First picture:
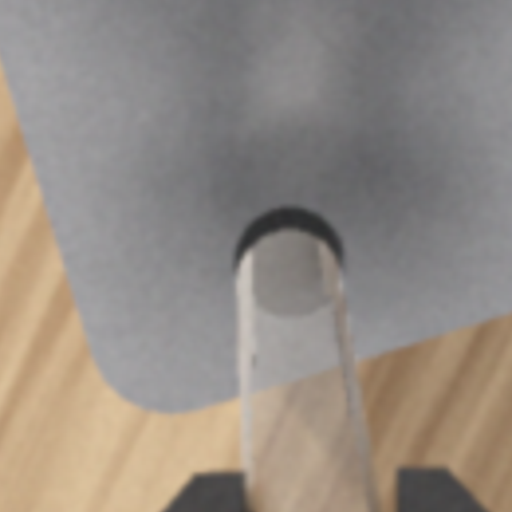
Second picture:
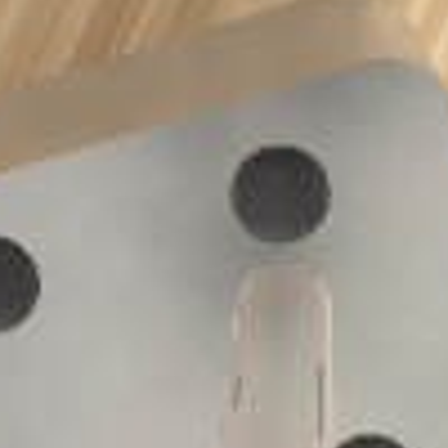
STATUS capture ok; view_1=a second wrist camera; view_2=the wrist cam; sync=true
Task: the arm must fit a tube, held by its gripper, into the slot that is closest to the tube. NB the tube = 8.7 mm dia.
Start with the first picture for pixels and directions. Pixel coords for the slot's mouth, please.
[289, 262]

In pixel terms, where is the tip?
[288, 278]

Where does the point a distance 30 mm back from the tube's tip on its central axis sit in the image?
[305, 444]

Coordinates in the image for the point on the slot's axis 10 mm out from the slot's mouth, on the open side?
[289, 304]

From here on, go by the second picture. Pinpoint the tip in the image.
[284, 301]

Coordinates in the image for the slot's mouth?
[280, 194]

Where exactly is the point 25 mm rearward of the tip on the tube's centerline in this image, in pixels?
[277, 417]

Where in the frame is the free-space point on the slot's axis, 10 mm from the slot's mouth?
[282, 224]

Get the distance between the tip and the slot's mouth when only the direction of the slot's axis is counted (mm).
17.2 mm

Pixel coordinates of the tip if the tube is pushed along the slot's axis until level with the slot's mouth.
[280, 242]

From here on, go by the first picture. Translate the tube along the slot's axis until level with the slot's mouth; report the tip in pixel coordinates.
[290, 208]

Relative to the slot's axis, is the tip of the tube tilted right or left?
Left

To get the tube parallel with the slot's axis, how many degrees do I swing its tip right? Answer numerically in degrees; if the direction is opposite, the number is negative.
+3

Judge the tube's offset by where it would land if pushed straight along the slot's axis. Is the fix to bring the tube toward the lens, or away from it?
Away from the lens, 5.0 mm.

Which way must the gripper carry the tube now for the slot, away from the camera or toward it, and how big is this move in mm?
Away from the camera, 5.0 mm.
